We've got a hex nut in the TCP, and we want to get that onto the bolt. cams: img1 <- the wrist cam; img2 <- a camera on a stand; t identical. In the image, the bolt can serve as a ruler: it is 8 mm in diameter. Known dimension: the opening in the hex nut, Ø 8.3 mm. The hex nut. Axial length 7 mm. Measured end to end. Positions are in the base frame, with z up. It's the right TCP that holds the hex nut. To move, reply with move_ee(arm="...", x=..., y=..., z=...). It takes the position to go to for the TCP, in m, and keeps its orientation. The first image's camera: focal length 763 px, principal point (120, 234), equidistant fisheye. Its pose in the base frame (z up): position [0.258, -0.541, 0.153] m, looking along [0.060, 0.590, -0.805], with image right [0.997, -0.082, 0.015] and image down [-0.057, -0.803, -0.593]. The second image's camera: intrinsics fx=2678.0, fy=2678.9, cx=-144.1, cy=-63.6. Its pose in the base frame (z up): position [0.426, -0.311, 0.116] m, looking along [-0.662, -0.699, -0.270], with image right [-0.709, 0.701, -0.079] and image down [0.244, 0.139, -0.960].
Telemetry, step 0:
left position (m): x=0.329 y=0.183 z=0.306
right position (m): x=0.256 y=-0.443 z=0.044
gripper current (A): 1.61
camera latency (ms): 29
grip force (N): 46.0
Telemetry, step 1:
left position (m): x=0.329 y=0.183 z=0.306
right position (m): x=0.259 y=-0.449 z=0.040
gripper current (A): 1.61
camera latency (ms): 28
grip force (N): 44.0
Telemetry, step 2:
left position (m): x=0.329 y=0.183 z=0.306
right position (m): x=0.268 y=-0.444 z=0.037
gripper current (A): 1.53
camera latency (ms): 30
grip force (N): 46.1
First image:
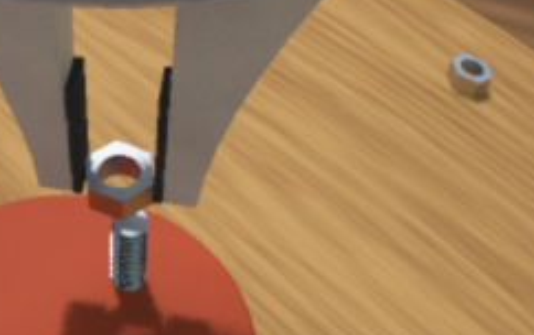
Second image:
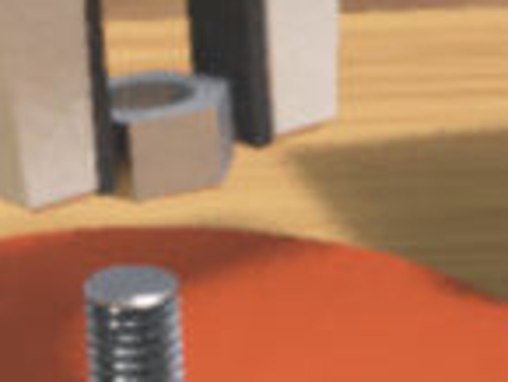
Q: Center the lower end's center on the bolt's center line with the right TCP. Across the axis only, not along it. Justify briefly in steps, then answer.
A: Now at x=0.268 y=-0.444 z=0.037
Move by x=0.002 y=-0.001 z=0.000
x: 0.268 + 0.002 = 0.270
y: -0.444 - 0.001 = -0.445
z: 0.037 + 0.000 = 0.037
So: move_ee(arm="right", x=0.270, y=-0.445, z=0.037)
